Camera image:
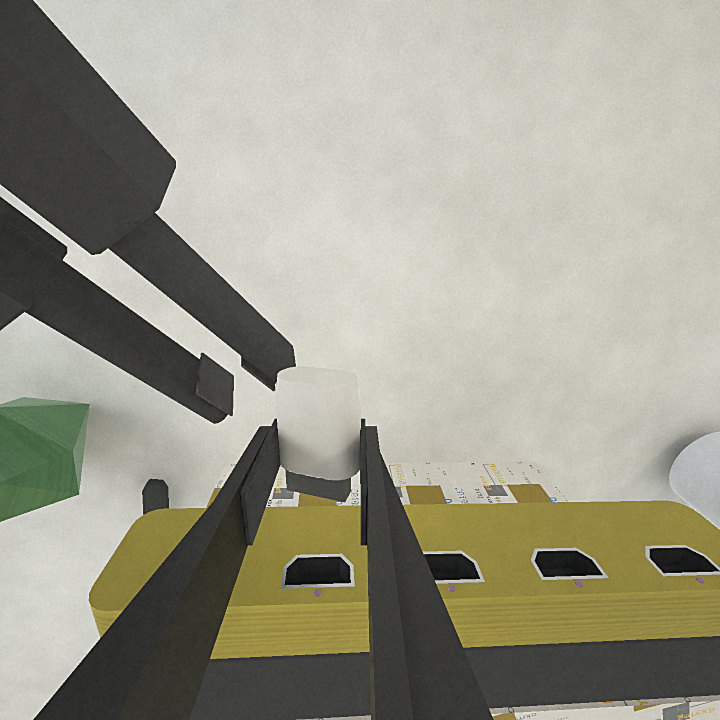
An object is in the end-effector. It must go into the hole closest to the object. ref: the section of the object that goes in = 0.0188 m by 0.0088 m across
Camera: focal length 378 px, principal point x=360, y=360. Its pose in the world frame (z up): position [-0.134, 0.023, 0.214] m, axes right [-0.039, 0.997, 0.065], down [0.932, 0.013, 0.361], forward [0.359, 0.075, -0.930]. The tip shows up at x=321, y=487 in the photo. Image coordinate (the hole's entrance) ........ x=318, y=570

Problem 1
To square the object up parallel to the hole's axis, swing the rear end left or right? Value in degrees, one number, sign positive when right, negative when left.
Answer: 1.9
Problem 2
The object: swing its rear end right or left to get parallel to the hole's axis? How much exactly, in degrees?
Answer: right, 1.9°
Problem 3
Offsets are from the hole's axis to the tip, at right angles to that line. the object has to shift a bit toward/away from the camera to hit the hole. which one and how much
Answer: toward, 8.4 mm
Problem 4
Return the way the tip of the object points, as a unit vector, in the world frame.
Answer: [1.00, 0.04, 0.05]
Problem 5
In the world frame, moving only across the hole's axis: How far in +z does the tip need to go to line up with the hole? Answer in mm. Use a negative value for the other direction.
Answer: 8.4
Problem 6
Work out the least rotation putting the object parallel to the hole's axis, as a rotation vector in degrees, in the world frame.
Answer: [0, 3, -2]
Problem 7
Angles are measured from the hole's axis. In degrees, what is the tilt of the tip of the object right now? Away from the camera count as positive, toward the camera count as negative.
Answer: -3.1°
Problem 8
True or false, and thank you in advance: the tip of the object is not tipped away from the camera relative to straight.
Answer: True
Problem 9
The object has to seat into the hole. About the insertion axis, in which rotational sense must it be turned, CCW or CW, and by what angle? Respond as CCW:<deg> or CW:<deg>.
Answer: CCW:21.4
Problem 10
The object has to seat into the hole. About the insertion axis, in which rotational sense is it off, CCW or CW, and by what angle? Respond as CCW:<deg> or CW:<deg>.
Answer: CW:21.4
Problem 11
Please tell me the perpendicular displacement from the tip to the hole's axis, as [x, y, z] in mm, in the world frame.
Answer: [0.0, -0.5, 8.4]
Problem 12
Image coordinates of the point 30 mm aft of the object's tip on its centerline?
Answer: x=317, y=397
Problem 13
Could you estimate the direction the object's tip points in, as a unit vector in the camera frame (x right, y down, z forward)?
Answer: [0.00, 0.95, 0.31]
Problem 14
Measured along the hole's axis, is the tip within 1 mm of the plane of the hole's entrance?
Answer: no
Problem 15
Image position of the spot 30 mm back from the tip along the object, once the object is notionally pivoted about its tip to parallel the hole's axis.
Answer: x=321, y=400
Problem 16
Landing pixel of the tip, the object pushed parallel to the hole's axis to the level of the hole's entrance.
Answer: x=320, y=547
